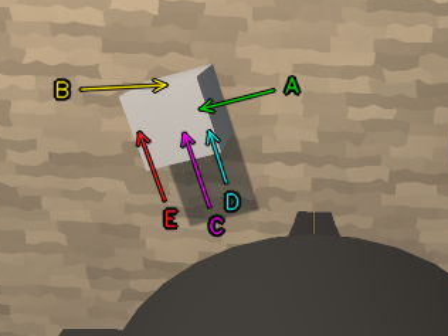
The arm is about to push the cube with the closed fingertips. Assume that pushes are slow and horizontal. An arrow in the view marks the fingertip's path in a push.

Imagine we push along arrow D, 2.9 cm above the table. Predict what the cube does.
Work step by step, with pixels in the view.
The push goes from [226, 182] to [209, 131].
In the view, it goes mostly up.
The center of mass is at [181, 114].
The push's line passes right of the center of mass.
Pushing up, right of the center of mass, turns it counterclockwise.
Answer: It slides, and turns counterclockwise by about 15° (seen from above).
